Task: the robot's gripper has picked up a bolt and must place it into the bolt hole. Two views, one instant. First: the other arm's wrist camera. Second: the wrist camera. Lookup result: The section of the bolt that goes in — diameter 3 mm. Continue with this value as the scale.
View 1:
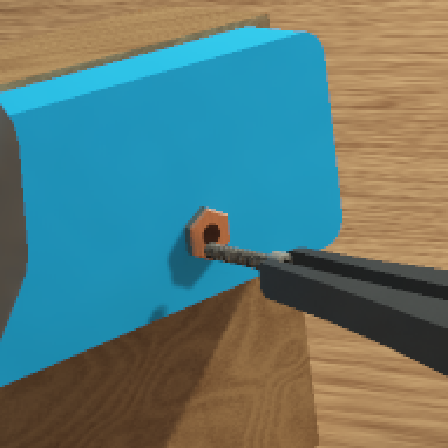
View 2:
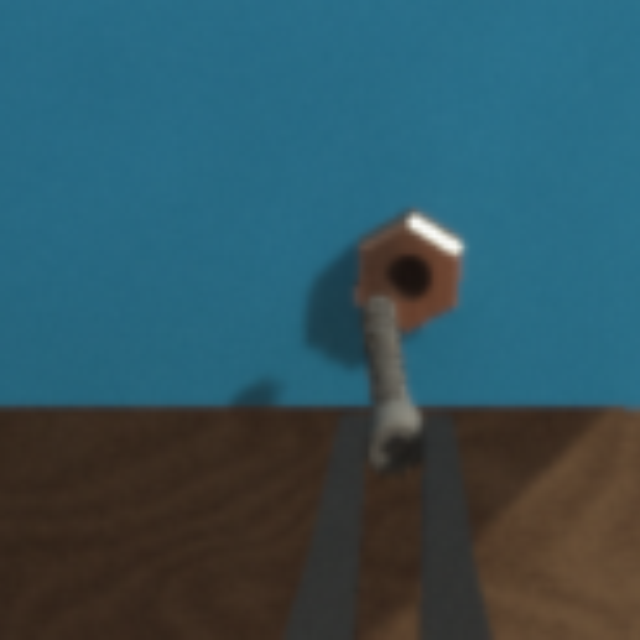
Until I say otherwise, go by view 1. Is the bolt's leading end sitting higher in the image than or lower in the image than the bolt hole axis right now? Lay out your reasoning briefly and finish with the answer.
Leading end at (209,250), bolt hole at (211,234)
Gap along the axis ≈ 2.1 mm
Pushed straight in, it lands at (202,248)
Its miss has a component of 15.6 px down in the image
Scale that way ≈ 5.6 px/mm
Offset = 15.6 / 5.6 = 2.8 mm
Final answer: lower
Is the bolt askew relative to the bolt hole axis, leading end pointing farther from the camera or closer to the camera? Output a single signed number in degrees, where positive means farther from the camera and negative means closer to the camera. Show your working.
If it were straight, the bolt would be seen about 41° from end-on
It's seen about 47° from end-on
Its tail end leans 47 - 41 = 6° farther from the camera, so its leading end points closer to the camera
Final answer: -6
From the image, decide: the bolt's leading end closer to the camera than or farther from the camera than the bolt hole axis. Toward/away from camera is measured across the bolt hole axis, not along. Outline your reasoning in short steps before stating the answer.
View 1: leading end at (209,250), bolt hole at (211,234)
View 2: leading end at (378,313), bolt hole at (408,278)
Let g be the gap along the axis, d the offset away from view 1's camera, and s the offset downward in view 1
s ≈ 2.8 mm
In view 1 it looks 0.4 mm out along the axis: 0.65 g + 0.76 d - 0.01 s = 0.4
In view 2 it looks -2.5 mm across the axis (right is positive): 0.87 d - 0.5 s = -2.5
Solving: g = 2.1 mm, d = -1.3 mm
Final answer: closer
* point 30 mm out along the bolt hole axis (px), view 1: (325,263)
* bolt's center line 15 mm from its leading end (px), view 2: (392,424)
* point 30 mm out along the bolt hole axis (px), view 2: (401,504)
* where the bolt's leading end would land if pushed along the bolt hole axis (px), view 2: (379,299)
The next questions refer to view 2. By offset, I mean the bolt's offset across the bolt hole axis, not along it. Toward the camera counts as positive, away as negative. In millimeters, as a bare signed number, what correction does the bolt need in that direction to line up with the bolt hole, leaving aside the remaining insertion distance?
1.8
